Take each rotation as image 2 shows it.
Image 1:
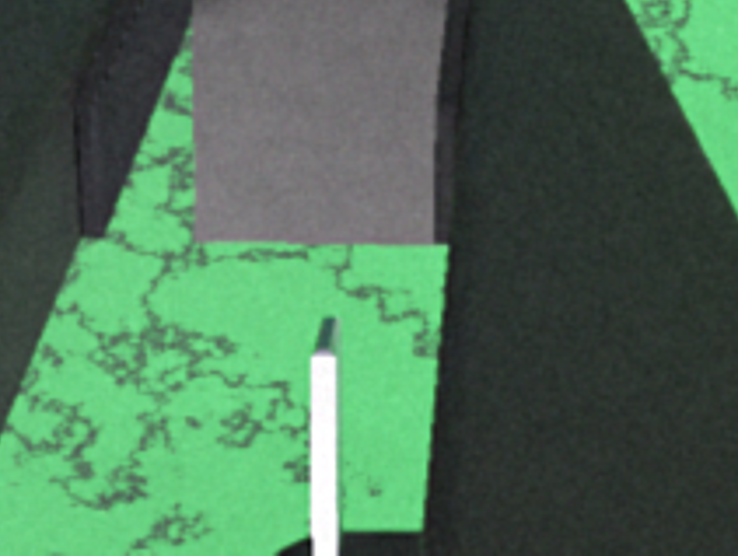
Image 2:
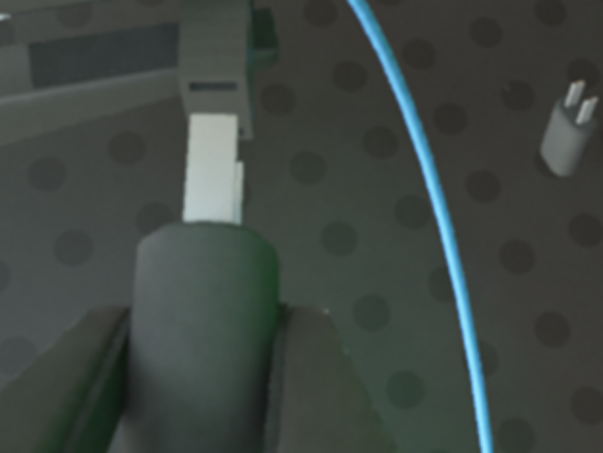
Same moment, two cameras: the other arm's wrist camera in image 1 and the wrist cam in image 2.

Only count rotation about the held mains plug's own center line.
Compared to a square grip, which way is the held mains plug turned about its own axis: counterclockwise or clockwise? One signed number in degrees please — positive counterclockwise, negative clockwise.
0
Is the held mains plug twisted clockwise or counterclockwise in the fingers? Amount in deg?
0 degrees
